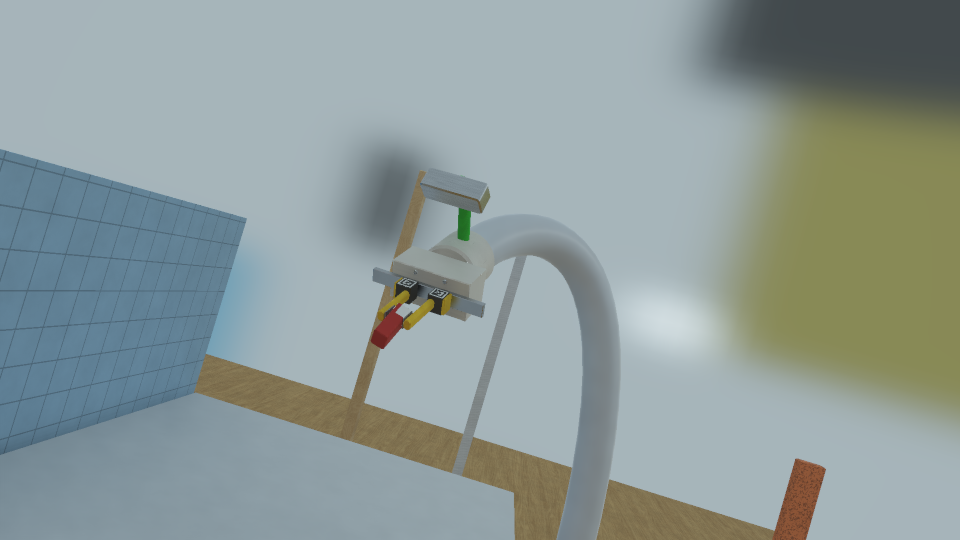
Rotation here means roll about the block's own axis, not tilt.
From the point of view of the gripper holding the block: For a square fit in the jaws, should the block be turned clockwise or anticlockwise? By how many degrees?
clockwise, 17 degrees

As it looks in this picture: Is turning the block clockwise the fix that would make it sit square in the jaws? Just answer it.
no

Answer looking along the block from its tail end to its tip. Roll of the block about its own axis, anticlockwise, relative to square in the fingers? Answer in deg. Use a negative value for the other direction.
+17

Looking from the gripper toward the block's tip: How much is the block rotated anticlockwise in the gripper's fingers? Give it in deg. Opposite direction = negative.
+17
